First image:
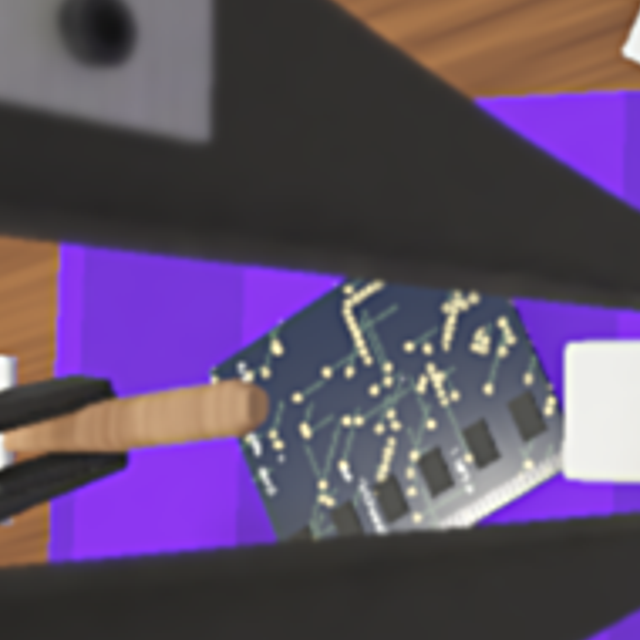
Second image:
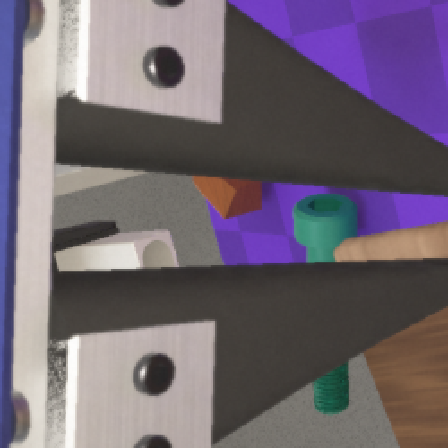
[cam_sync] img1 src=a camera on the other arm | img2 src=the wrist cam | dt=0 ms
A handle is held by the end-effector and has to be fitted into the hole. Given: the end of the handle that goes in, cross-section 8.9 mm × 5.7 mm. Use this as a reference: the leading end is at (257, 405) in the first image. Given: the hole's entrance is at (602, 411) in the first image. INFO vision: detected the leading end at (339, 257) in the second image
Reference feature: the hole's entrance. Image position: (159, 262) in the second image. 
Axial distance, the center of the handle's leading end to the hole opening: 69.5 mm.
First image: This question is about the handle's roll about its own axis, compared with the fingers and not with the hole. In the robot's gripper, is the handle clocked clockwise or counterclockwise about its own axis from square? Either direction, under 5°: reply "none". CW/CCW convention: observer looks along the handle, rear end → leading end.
counterclockwise
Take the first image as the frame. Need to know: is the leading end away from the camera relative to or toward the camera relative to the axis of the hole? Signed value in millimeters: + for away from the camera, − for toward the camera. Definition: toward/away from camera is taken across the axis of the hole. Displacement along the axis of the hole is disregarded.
-3.2
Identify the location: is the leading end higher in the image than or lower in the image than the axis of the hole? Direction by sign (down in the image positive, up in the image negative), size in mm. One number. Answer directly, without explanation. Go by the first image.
0.0
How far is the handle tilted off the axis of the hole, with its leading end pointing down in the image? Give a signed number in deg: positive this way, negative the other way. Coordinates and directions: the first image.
-5
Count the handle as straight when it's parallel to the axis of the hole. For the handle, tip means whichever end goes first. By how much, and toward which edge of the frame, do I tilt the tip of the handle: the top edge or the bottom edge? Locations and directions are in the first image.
5° toward the bottom edge
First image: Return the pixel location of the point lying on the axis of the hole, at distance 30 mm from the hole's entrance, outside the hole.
(446, 408)
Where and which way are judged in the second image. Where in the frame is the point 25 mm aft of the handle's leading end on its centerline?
(420, 244)
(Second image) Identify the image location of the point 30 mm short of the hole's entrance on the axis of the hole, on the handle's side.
(234, 259)
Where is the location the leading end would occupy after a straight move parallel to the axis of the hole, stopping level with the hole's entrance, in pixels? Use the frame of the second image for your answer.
(150, 266)
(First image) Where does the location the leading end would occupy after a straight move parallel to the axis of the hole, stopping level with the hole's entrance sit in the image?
(584, 410)
